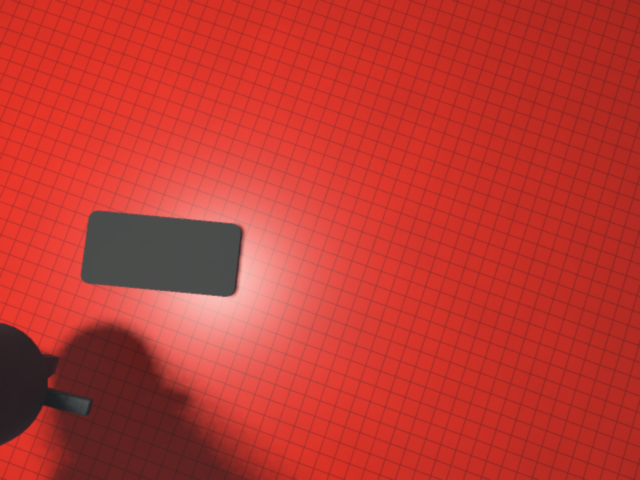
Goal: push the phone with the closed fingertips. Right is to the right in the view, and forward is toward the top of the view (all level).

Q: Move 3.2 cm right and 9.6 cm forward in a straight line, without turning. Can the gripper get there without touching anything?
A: Yes
